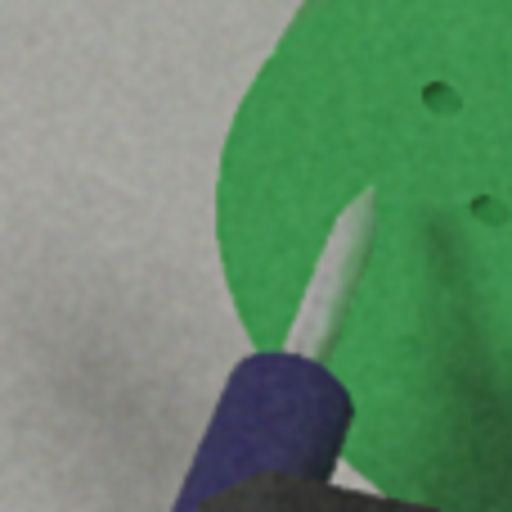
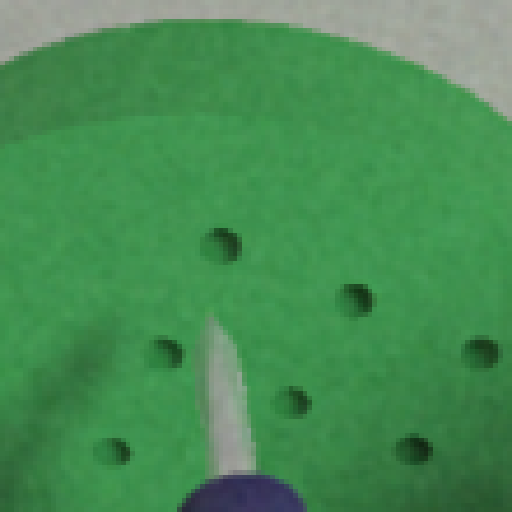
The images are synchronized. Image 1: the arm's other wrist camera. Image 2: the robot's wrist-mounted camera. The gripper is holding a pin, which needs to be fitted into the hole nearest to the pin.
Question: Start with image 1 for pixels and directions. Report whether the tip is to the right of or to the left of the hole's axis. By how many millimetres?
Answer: left, 2.5 mm
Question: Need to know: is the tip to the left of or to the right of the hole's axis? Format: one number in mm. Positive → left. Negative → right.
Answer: 2.5
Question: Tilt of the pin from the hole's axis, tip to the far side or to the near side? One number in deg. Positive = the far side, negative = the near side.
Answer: 7
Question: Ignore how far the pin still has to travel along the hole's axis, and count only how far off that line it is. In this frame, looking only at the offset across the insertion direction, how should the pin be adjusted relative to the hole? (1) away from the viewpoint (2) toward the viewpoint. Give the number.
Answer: 1
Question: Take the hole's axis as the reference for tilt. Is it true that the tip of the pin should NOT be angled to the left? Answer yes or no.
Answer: yes
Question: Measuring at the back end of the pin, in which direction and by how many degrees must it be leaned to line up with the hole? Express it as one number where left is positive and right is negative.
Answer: +3°
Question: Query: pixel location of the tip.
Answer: (372, 187)
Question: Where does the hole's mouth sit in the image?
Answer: (442, 99)
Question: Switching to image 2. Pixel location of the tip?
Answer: (209, 317)
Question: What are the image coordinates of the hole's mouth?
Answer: (221, 246)
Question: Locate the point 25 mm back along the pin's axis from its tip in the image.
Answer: (232, 471)
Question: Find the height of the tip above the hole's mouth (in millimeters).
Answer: 18.3 mm
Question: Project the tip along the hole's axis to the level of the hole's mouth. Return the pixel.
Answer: (218, 227)
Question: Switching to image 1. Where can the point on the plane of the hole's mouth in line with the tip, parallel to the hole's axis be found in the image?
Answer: (425, 84)
